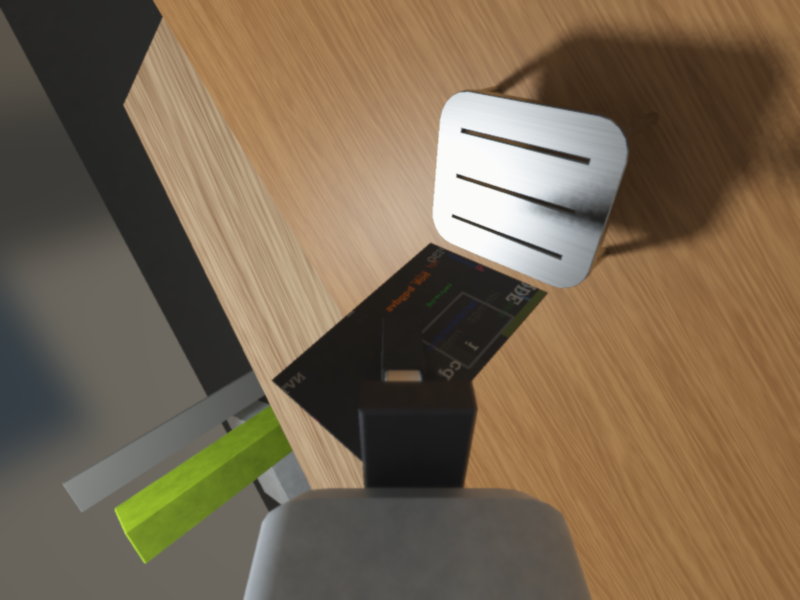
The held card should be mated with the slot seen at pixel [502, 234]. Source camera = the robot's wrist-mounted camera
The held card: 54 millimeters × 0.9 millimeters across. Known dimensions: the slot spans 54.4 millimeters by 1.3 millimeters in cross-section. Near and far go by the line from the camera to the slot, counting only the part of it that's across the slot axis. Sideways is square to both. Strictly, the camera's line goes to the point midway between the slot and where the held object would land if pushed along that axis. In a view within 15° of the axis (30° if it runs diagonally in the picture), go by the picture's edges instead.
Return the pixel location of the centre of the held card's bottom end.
(484, 265)
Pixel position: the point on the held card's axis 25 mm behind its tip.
(444, 304)
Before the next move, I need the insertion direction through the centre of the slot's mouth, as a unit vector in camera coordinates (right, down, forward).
[0.69, -0.43, 0.59]
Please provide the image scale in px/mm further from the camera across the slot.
1.9
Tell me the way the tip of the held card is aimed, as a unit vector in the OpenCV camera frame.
[0.67, -0.61, 0.42]
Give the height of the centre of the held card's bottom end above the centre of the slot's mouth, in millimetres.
26.9
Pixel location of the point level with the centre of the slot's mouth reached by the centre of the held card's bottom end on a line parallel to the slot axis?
(519, 242)
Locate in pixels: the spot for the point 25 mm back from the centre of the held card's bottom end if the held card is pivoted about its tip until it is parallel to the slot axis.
(445, 291)
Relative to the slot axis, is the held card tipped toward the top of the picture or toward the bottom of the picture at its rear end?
down
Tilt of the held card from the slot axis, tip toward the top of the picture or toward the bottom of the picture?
up
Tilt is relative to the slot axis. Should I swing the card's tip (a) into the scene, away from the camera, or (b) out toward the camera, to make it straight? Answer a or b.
a
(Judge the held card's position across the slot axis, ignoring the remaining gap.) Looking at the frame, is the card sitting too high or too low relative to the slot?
Too low
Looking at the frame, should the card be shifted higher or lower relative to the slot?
Higher
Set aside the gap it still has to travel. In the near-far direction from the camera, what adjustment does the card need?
Move it farther from the camera.
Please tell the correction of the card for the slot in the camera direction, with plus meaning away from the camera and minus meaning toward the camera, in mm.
+5.3 mm
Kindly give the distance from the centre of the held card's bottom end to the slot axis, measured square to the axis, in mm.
8.5
